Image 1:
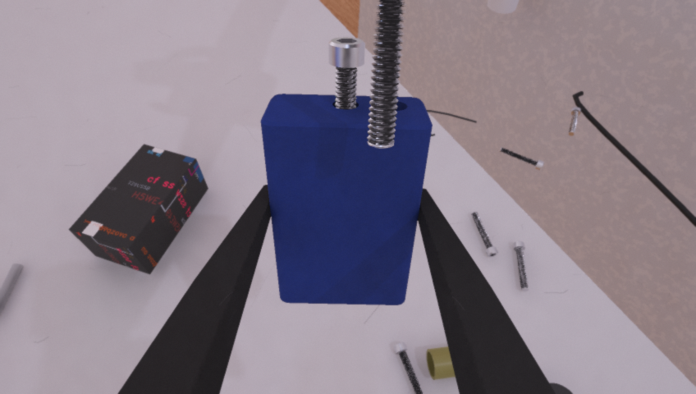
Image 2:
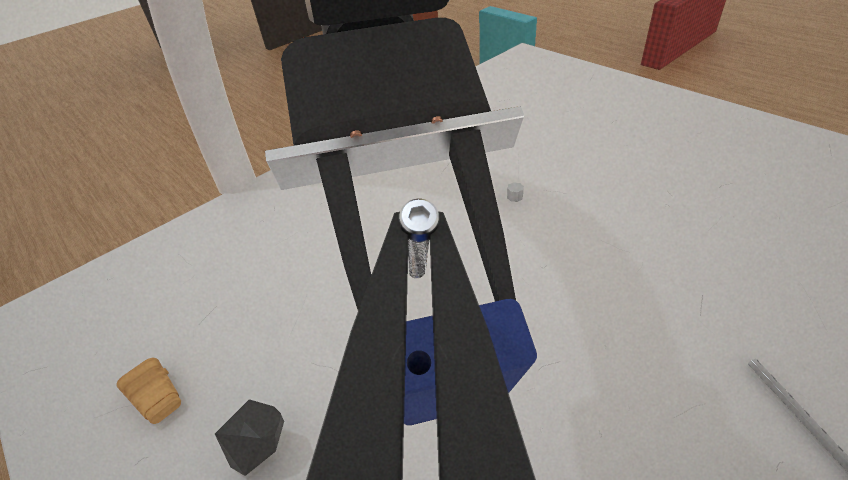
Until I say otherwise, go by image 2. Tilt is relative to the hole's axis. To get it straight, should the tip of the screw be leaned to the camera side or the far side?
Lean it 7.4° to the camera side.
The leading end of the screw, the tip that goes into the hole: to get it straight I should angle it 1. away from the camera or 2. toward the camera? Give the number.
2
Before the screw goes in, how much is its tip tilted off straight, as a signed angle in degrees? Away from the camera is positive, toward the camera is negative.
+7.4°
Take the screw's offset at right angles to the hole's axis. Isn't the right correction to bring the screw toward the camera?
Yes
